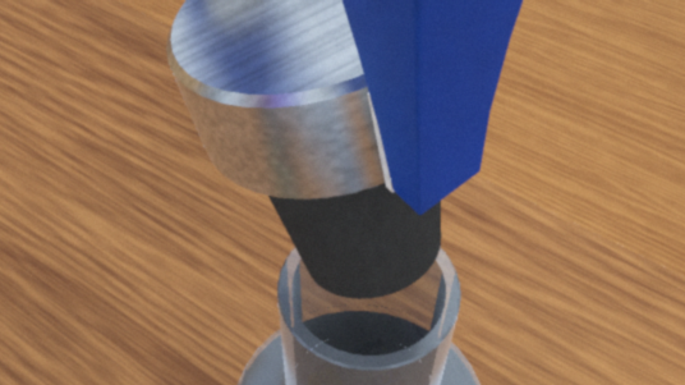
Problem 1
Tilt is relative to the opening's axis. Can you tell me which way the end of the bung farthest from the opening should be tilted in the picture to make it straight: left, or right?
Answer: Right

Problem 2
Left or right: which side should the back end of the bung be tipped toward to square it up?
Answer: Right

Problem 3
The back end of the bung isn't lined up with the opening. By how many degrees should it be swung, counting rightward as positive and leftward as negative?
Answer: +13°

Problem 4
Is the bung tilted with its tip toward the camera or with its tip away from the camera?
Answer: It's tilted 7° with its tip toward the camera.

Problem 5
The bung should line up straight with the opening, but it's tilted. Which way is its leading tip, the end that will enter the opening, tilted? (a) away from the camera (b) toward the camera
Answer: b

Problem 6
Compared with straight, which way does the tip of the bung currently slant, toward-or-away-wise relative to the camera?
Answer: Toward the camera
